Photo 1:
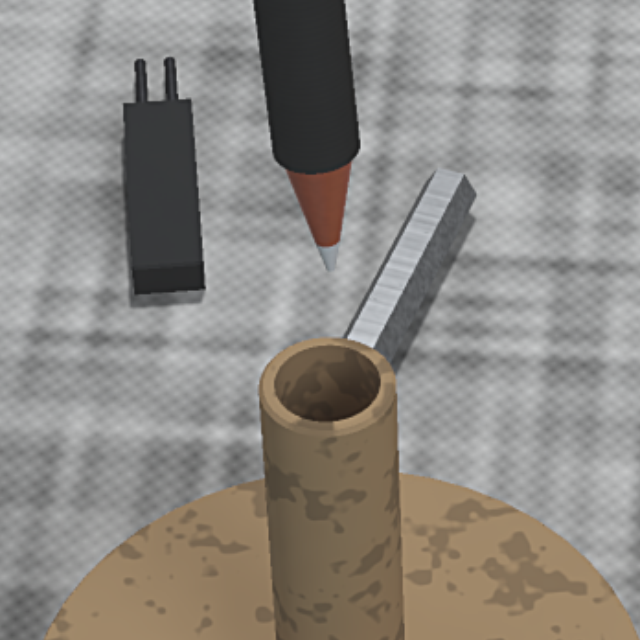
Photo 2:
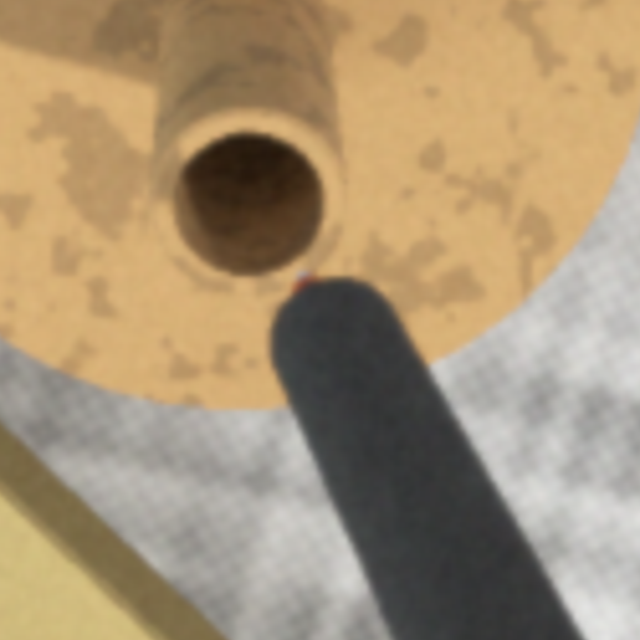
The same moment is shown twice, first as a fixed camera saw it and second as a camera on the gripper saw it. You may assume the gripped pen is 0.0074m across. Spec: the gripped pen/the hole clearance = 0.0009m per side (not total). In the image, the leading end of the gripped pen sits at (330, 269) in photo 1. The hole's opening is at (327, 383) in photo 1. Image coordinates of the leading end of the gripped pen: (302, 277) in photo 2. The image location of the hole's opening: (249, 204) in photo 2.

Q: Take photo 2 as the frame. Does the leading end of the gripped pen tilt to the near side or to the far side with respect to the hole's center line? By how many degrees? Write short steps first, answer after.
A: Leading end at (302, 277)
50 mm back along its center line: (454, 576)
If it were straight, that would be at (325, 626)
The difference has a component of 38.1 px to the near side
At about 20.63 px/mm, that's 38.1 / 20.63 = 1.8 mm
Its back end leans asin(1.8 / 50) = 2° that way, so its leading end points to the far side
Answer: 2° to the far side
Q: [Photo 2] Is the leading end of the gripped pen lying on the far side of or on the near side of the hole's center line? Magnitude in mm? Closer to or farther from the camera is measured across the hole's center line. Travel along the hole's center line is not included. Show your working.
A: Photo 2: leading end at (302, 277), hole at (249, 204)
Photo 1: leading end at (330, 269), hole at (327, 383)
Let g be the gap along the axis, d the offset away from photo 2's camera, and s the offset to the right in photo 2
s ≈ 3.0 mm
In photo 2 it looks 4.3 mm out along the axis: 0.29 g + 0.96 d - 0.02 s = 4.3
In photo 1 it looks 9.8 mm out along the axis: 0.69 g + 0.11 d + 0.71 s = 9.8
Solving: g = 10.9 mm, d = 1.2 mm
Answer: 1.2 mm to the far side
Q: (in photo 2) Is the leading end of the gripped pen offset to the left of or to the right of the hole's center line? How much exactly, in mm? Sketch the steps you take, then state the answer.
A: Leading end at (302, 277), hole at (249, 204)
Gap along the axis ≈ 10.8 mm
Pushed straight in, it lands at (299, 221)
Its miss has a component of 49.1 px right
Scale that way ≈ 16.56 px/mm
Offset = 49.1 / 16.56 = 3.0 mm
Answer: 3.0 mm right
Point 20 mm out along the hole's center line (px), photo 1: (318, 217)
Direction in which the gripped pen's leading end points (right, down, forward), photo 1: [0.07, 0.77, 0.64]
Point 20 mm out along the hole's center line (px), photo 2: (251, 310)
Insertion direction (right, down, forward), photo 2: [-0.14, -0.27, 0.95]
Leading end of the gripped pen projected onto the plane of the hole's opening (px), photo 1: (335, 357)
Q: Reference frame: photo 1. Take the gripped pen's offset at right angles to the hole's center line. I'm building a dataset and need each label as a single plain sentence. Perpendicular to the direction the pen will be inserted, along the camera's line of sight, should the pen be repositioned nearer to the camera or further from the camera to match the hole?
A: It should be repositioned nearer to the camera.
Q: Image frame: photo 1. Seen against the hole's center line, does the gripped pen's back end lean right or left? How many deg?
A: 3° left
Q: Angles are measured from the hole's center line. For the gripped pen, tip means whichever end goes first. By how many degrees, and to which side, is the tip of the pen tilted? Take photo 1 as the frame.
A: 3° to the right
